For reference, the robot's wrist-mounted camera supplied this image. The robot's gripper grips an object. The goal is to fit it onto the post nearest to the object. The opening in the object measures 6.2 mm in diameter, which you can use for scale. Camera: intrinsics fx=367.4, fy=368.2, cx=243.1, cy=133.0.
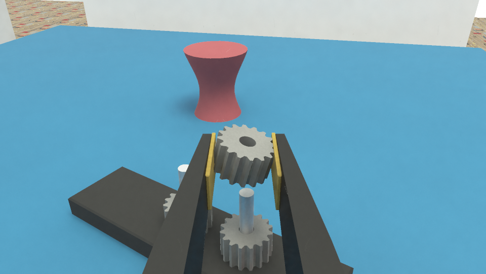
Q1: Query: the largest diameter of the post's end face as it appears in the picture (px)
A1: 15 px
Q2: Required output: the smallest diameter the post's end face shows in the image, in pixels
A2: 9 px
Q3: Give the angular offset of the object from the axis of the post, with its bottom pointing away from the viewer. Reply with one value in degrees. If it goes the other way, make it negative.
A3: 5
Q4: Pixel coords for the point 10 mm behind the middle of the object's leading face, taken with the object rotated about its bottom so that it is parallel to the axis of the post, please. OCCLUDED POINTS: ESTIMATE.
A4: (239, 143)
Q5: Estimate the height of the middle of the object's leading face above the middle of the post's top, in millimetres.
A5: 11.5 mm
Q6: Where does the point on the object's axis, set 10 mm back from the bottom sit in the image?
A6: (246, 145)
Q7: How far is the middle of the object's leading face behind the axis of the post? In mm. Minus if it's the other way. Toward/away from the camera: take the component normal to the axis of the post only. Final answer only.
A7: 0.0
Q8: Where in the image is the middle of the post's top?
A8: (246, 192)
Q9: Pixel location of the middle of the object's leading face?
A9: (239, 167)
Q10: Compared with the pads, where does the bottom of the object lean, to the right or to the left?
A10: left
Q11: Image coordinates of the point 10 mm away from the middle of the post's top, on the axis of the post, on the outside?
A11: (246, 170)
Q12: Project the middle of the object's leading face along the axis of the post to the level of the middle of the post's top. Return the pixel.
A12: (239, 192)
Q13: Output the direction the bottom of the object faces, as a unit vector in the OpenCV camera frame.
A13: [-0.24, 0.82, 0.53]
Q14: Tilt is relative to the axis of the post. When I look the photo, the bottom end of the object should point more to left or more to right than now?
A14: right
